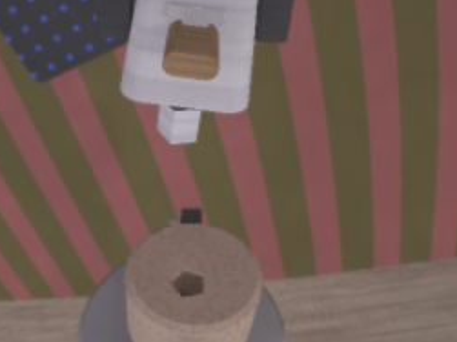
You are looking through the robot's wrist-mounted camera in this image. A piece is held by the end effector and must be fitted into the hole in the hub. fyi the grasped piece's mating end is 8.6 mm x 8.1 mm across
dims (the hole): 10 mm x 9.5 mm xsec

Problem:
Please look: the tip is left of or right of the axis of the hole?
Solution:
Left
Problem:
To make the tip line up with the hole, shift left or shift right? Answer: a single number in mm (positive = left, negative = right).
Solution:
-5.2
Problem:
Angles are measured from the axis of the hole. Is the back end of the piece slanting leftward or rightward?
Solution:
It slants rightward.
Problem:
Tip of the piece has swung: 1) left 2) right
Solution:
1
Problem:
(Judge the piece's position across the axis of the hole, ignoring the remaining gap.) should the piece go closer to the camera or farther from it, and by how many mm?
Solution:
farther from the camera, 4.0 mm
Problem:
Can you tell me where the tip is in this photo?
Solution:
(178, 132)
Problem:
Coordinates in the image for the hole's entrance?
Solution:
(188, 282)
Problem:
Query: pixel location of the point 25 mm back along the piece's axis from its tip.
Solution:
(193, 24)
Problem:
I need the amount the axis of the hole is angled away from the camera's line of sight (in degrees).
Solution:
36°
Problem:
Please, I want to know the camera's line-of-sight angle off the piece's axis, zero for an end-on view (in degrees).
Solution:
52°
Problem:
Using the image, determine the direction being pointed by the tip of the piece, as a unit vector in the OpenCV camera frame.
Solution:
[-0.09, 0.70, 0.71]
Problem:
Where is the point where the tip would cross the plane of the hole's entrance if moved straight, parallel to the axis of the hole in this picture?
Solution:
(169, 292)
